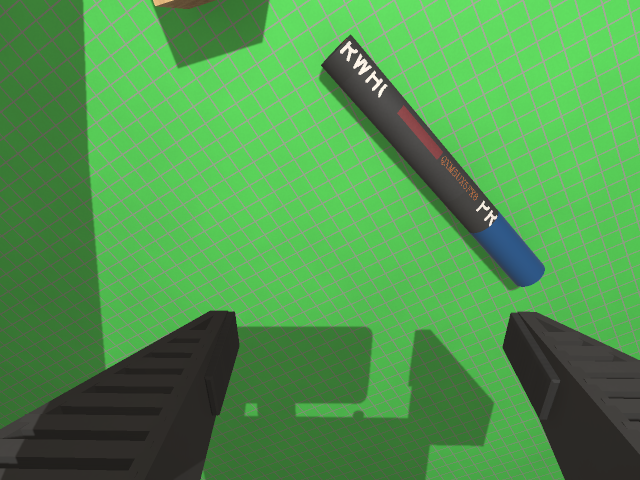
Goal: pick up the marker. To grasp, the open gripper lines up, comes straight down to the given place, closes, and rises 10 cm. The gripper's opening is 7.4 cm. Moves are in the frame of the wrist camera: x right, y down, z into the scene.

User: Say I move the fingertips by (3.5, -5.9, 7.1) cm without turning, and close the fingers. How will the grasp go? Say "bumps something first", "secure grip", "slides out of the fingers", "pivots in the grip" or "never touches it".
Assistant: secure grip

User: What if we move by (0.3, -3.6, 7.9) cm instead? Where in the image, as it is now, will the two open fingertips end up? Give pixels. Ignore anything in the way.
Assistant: (277, 216) and (436, 216)

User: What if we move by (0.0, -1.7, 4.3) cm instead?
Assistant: (260, 260) and (454, 260)

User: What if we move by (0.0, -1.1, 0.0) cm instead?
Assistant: (237, 289) and (505, 289)
